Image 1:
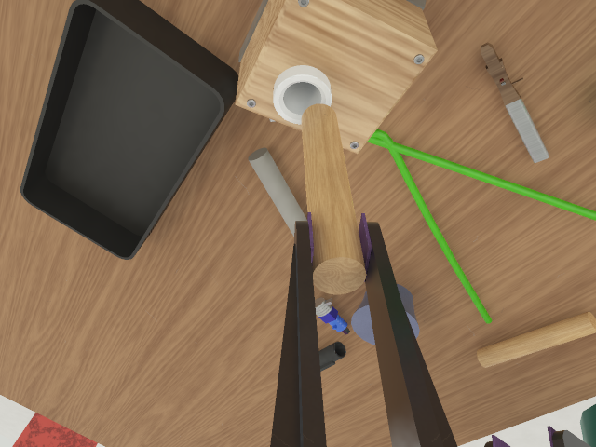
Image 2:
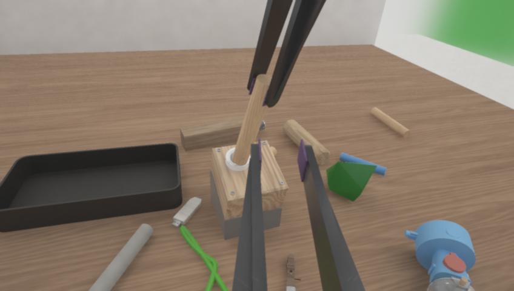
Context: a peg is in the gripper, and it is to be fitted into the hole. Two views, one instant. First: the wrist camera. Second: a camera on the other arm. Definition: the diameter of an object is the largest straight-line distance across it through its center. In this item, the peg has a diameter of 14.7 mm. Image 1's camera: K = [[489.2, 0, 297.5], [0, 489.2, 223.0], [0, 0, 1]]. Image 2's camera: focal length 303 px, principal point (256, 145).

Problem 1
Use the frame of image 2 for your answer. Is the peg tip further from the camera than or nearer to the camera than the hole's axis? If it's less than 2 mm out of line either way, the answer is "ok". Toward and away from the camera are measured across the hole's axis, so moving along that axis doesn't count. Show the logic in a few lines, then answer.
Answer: Image 2: tip at (239, 159), hole at (238, 156)
Image 1: tip at (319, 120), hole at (302, 101)
Let g be the gap along the axis, d the offset away from image 2's camera, and s the offset to the right in image 2
s ≈ 1.9 mm
In image 2 it looks -2.5 mm out along the axis: 0.64 g + 0.77 d = -2.5
In image 1 it looks 7.7 mm out along the axis: 0.57 g - 0.65 d - 0.51 s = 7.7
Solving: g = 5.9 mm, d = -8.2 mm
Answer: Nearer

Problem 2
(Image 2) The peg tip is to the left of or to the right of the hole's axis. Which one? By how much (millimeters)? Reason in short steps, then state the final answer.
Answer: Tip at (239, 159), hole at (238, 156)
Gap along the axis ≈ 6.0 mm
Pushed straight in, it lands at (239, 163)
Its miss has a component of 2.0 px to the right
Scale that way ≈ 1.04 px/mm
Offset = 2.0 / 1.04 = 1.9 mm
Answer: 1.9 mm right

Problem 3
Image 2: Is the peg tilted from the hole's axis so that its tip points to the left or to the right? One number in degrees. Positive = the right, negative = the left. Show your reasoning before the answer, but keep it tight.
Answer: Tip at (239, 159)
50 mm back along its center line: (253, 118)
If it were straight, that would be at (246, 121)
The difference has a component of 6.8 px to the right
At about 1.22 px/mm, that's 6.8 / 1.22 = 5.6 mm
Its back end leans asin(5.6 / 50) = 6° that way, so its tip points to the left
Answer: -6

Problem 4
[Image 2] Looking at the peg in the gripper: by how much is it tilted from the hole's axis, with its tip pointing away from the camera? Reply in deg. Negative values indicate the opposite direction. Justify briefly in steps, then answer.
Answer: Tip at (239, 159)
50 mm back along its center line: (253, 118)
If it were straight, that would be at (246, 121)
The difference has a component of 4.2 px further from the camera
At about 0.84 px/mm, that's 4.2 / 0.84 = 5.0 mm
Its back end leans asin(5.0 / 50) = 6° that way, so its tip points nearer to the camera
Answer: -6

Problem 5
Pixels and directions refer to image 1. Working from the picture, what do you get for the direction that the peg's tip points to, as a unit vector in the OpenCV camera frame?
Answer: [-0.03, -0.64, 0.76]

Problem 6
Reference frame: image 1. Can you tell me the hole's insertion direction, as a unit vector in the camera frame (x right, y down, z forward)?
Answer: [-0.01, -0.75, 0.66]

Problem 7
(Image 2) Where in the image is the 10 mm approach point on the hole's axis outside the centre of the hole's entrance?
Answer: (239, 149)

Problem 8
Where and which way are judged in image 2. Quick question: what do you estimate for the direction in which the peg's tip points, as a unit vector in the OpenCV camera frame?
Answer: [-0.26, 0.70, 0.66]

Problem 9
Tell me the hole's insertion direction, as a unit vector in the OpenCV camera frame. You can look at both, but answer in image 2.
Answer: [-0.15, 0.66, 0.74]

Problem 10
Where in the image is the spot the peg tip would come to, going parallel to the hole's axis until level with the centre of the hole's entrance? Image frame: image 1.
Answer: (318, 111)

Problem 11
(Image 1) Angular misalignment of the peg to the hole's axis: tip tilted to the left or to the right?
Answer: Left

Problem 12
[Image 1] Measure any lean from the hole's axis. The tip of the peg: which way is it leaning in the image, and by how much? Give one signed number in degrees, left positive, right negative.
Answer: 2°
